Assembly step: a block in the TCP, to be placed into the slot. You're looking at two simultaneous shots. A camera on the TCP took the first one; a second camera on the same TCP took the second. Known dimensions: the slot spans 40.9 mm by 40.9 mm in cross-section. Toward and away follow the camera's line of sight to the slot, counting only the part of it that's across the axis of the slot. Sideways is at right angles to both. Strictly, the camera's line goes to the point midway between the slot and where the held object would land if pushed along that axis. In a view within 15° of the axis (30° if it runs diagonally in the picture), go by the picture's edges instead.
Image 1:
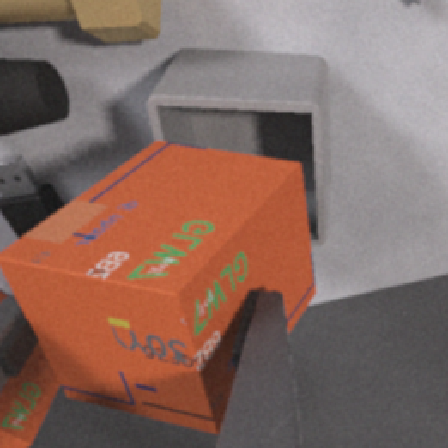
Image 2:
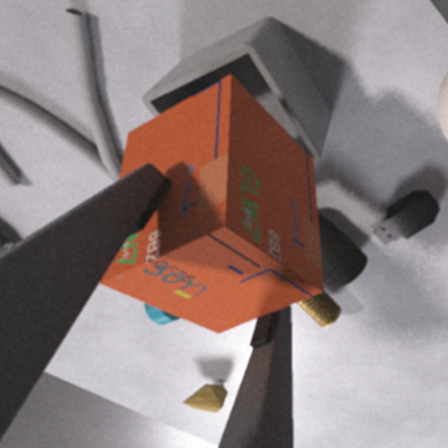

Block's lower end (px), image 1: [241, 220]
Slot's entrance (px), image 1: [244, 178]
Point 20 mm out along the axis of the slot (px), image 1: [233, 214]
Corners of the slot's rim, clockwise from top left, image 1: [156, 105], [312, 112], [318, 240], [184, 236]
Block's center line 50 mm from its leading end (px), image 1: [132, 334]
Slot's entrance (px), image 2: [235, 130]
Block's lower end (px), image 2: [227, 145]
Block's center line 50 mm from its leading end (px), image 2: [222, 270]
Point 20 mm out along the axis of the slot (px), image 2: [220, 156]
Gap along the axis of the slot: 17.6 mm
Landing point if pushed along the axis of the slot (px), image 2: [240, 124]
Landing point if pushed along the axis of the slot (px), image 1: [250, 188]
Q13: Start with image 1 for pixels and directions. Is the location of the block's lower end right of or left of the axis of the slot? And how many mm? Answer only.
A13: Right, 2.3 mm
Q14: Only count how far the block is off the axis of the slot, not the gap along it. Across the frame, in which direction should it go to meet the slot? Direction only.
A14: left
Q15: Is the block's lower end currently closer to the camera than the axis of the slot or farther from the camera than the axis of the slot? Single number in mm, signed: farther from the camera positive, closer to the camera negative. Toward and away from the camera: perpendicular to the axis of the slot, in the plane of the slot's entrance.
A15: +2.5
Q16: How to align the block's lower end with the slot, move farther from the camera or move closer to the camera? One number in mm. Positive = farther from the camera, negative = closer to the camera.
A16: -2.5
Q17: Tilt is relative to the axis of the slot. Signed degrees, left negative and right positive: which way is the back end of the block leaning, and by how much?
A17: -18.5°
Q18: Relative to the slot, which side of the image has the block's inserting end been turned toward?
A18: Right
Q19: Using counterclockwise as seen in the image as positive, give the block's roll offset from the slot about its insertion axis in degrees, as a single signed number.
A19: 3.0
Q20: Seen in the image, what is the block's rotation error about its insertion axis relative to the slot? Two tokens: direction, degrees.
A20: anticlockwise 3.0
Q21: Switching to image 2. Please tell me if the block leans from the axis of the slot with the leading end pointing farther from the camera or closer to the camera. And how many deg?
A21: Closer, 8.8°
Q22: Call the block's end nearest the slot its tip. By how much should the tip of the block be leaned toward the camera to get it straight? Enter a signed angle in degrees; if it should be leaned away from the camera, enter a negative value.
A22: -8.8°
